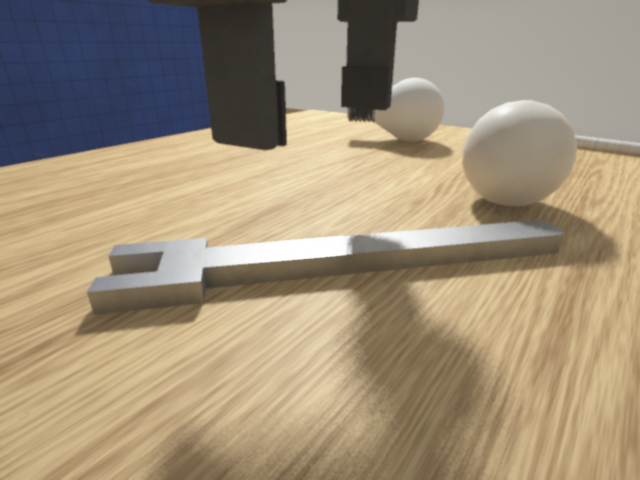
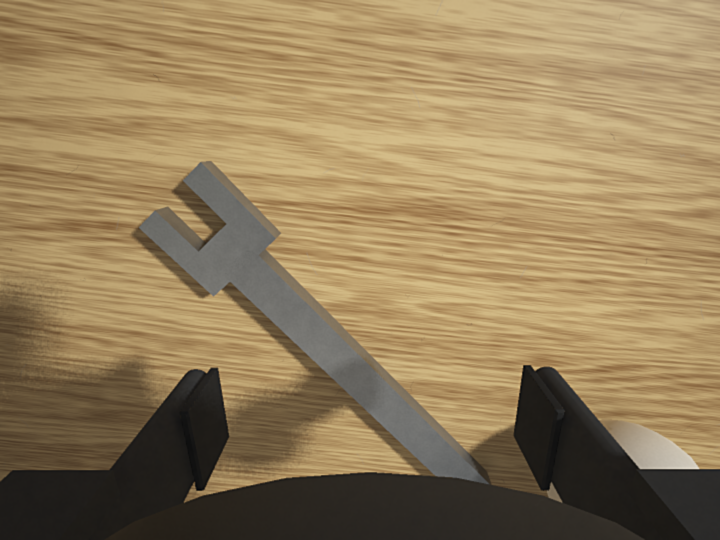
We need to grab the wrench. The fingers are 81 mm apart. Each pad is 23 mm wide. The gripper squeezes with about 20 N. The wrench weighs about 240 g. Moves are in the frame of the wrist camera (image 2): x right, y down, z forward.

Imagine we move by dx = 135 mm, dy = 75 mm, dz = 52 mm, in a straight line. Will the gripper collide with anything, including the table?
Yes.
